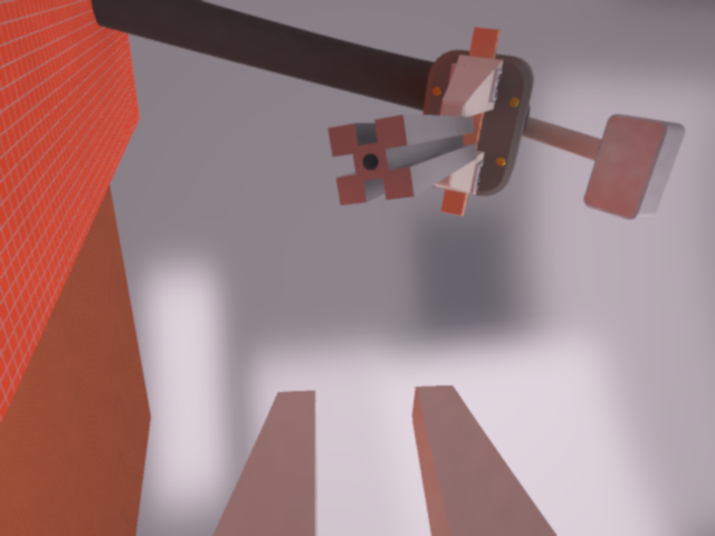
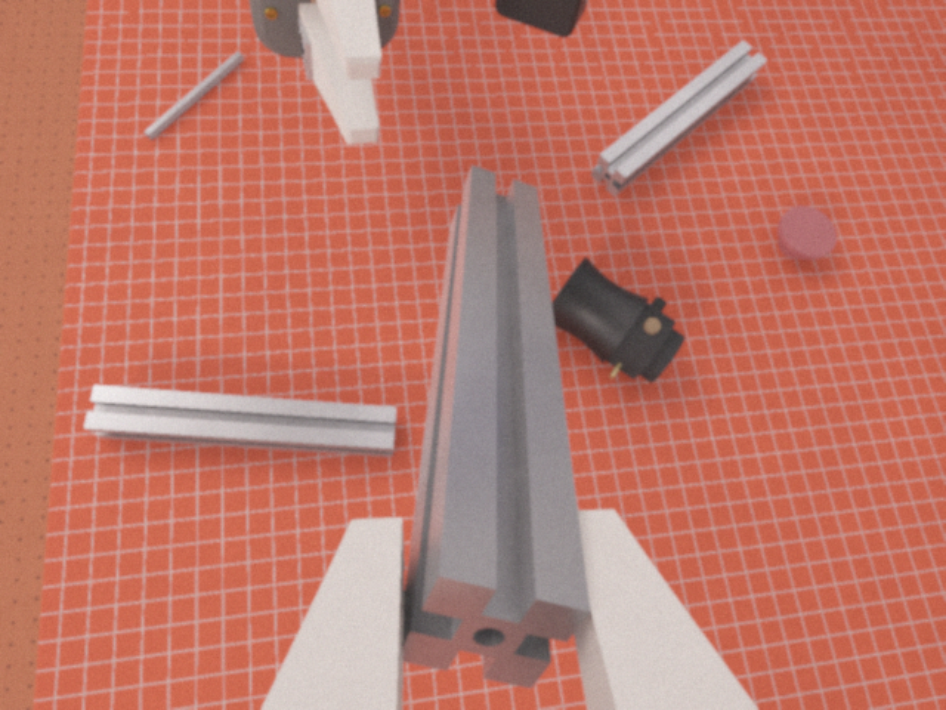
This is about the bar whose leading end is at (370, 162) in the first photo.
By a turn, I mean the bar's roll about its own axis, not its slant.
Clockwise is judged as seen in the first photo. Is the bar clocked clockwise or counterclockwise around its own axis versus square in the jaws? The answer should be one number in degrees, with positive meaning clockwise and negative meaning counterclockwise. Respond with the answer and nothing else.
-17.8
